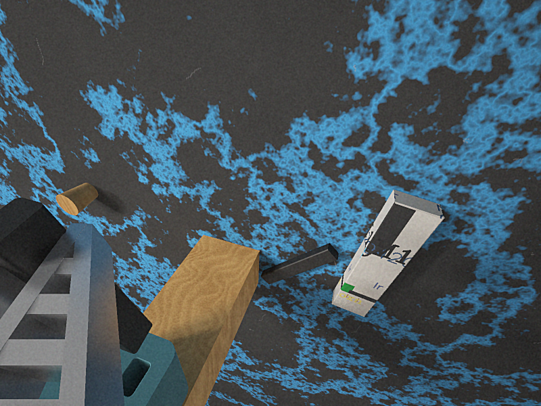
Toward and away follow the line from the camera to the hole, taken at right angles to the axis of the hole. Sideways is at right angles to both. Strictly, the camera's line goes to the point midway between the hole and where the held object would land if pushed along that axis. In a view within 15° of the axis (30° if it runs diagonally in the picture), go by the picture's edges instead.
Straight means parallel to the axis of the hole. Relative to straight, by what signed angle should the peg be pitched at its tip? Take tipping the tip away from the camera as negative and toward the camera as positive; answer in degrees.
+5°

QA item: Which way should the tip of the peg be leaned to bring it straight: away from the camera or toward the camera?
The tip should be leaned 5° toward the camera.

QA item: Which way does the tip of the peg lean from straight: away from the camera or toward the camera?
The tip leans 5° away from the camera.

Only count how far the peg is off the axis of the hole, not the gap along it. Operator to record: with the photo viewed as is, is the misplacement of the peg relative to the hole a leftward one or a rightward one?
Rightward

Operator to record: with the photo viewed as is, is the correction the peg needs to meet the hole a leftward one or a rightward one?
Leftward

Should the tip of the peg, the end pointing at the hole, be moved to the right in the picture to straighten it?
No

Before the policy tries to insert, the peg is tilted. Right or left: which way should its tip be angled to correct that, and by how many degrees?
Left, 9 degrees

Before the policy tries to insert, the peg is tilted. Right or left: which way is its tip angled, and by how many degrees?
Right, 9 degrees

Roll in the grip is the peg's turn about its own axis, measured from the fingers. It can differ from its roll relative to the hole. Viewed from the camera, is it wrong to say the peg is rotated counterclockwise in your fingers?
Yes

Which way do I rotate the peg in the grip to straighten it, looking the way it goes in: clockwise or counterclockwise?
counterclockwise

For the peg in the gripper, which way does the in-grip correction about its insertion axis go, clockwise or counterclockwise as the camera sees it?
counterclockwise

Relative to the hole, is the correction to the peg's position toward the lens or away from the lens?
Toward the lens
